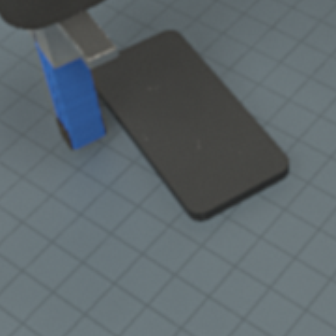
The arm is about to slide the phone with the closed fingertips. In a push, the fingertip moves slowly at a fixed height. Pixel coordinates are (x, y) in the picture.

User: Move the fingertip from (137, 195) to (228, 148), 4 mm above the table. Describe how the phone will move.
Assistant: It slides, and turns counterclockwise by about 35° (seen from above).
